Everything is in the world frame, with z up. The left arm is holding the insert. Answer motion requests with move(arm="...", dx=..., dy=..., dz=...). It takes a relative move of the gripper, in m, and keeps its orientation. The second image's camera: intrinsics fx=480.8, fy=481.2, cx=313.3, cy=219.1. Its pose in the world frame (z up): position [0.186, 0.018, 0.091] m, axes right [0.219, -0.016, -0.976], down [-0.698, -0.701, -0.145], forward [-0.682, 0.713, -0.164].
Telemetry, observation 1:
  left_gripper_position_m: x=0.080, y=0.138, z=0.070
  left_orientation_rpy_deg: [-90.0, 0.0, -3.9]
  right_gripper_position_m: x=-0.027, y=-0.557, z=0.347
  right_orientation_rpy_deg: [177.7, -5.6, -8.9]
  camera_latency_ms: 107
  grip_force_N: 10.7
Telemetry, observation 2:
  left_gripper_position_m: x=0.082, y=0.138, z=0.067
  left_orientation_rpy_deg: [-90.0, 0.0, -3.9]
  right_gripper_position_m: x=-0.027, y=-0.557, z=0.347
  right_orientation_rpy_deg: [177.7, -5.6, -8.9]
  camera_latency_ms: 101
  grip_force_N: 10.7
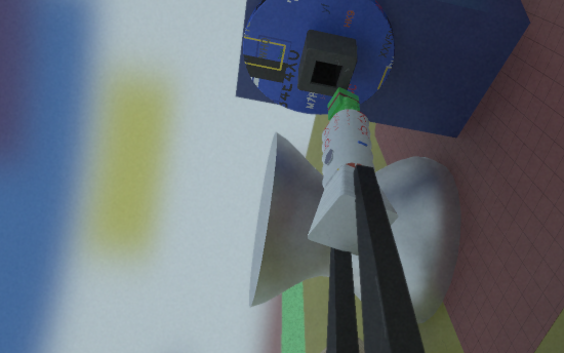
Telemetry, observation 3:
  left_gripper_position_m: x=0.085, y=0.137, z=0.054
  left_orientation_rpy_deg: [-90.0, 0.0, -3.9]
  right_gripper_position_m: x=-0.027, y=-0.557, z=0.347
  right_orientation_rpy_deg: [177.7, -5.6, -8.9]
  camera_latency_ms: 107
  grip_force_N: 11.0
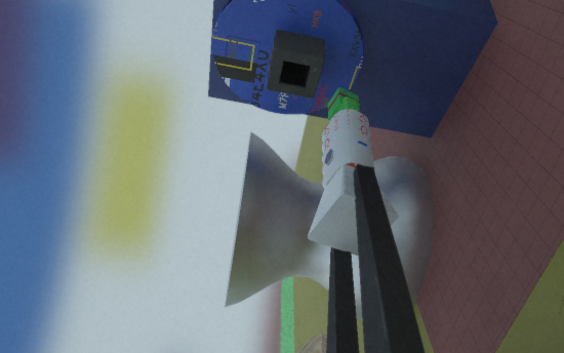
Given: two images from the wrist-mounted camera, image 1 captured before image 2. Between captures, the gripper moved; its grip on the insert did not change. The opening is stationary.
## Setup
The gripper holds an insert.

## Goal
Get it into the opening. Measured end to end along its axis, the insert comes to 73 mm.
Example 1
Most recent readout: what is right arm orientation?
[177.7, -5.6, -8.9]
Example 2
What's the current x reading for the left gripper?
0.085
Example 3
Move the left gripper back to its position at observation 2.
move(arm="left", dx=-0.003, dy=0.001, dz=0.013)
